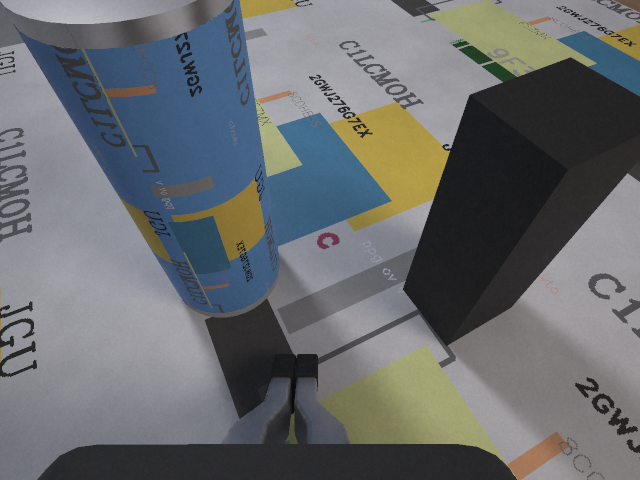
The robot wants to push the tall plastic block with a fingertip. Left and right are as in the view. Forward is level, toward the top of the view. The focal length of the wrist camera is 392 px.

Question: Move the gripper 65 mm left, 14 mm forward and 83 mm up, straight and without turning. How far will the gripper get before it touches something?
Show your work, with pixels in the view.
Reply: Path of the gripper's tip: (296, 372) to (34, 218)
Height above the table: 9 mm to 92 mm
Nothing is in the way.
Answer: All the way

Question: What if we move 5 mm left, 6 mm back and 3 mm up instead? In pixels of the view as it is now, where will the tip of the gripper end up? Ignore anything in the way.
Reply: (283, 385)
